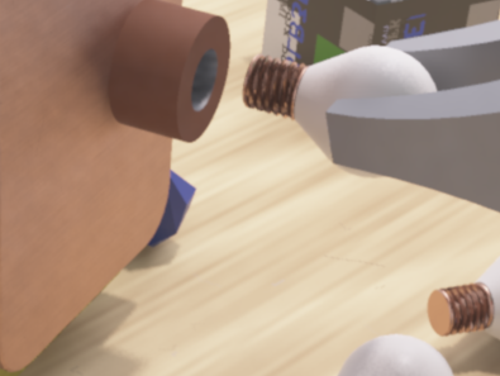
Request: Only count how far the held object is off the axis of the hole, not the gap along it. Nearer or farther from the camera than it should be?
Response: farther
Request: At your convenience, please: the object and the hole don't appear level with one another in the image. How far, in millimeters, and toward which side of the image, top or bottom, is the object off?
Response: Toward the top, 2.6 mm
